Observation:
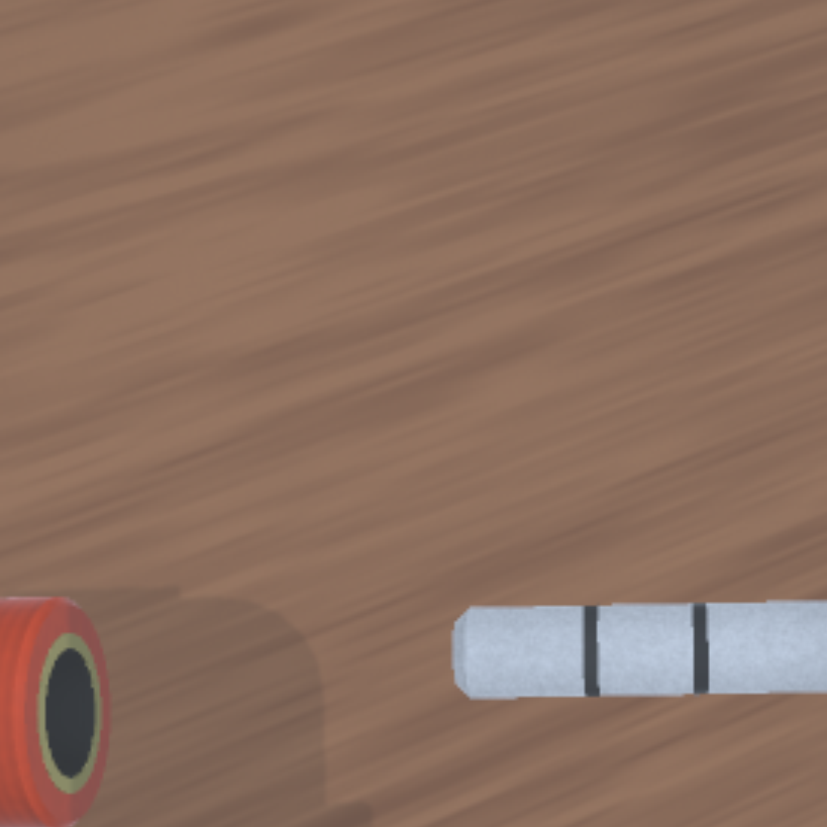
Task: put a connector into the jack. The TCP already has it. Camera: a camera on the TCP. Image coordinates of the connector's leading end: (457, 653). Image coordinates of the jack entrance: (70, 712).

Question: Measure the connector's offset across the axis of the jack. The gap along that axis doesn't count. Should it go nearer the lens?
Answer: Yes
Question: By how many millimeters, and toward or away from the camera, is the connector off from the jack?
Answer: 25.4 mm away from the camera.
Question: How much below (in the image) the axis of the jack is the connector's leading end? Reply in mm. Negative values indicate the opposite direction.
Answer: -3.2
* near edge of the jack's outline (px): (44, 714)
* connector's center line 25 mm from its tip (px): (814, 646)
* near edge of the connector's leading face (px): (452, 652)
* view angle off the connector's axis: 82°
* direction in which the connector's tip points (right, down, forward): [-1.00, 0.02, 0.02]
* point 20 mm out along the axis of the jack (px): (443, 706)
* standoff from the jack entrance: 17.4 mm
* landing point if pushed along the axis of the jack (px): (211, 657)
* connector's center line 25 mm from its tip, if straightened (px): (814, 646)
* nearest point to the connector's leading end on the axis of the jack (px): (394, 707)
